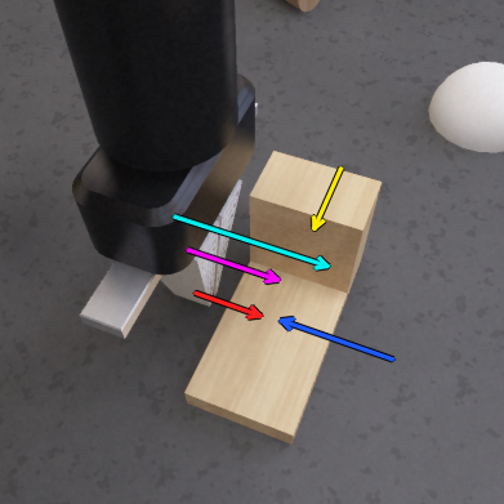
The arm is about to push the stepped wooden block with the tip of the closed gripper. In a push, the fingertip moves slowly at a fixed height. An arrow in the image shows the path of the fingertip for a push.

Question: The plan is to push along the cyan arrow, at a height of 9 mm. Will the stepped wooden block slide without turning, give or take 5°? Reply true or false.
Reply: false
